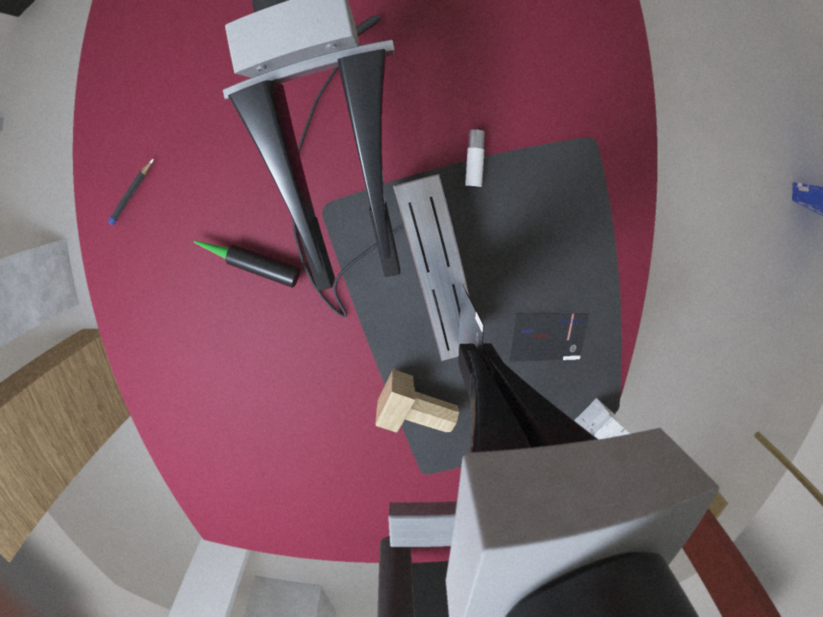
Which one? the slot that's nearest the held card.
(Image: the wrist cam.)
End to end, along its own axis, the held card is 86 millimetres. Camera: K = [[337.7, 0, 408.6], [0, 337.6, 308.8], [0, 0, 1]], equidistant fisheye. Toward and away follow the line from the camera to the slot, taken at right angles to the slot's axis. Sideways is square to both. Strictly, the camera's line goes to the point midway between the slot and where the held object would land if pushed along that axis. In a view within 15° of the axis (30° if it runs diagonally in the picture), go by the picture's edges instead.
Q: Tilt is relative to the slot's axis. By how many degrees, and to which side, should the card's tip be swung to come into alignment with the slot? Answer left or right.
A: 2 degrees, left
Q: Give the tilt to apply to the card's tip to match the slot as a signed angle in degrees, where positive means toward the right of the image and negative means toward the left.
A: -2°
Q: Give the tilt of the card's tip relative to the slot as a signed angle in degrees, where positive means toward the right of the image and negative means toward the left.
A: +2°
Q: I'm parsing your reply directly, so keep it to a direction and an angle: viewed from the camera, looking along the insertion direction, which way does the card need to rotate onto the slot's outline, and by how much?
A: counterclockwise 15°
